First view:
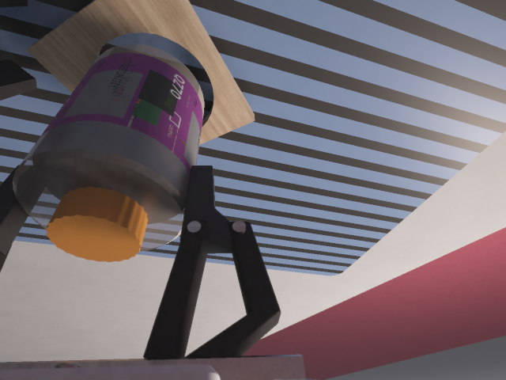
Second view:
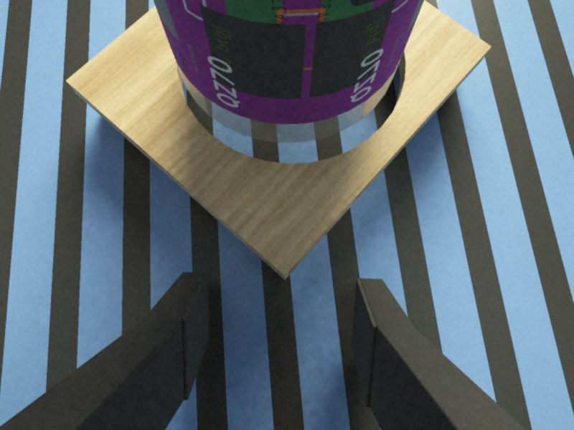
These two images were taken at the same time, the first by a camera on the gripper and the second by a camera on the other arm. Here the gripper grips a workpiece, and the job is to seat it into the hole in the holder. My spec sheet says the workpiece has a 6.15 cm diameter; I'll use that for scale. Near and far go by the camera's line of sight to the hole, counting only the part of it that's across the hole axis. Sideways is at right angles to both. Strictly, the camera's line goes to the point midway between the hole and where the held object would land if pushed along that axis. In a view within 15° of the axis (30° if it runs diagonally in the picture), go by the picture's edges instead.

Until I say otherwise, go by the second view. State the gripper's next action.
It's lined up and straight, so slide it straight in.
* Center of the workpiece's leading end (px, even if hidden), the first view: (149, 98)
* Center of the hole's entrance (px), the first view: (155, 94)
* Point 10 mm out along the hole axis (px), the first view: (152, 103)
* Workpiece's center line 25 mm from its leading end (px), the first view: (139, 125)
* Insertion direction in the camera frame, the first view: [-0.03, -0.75, 0.66]
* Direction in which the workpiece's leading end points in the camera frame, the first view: [-0.03, -0.75, 0.66]
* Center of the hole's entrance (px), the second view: (291, 58)
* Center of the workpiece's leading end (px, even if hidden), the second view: (287, 46)
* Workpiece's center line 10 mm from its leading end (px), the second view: (287, 22)
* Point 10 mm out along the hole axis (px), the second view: (292, 36)
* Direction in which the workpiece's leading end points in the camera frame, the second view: [-0.01, 0.29, 0.96]
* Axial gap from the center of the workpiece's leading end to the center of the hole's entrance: 7.9 mm
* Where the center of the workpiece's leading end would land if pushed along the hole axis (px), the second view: (287, 63)
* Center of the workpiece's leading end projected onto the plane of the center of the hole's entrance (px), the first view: (152, 91)
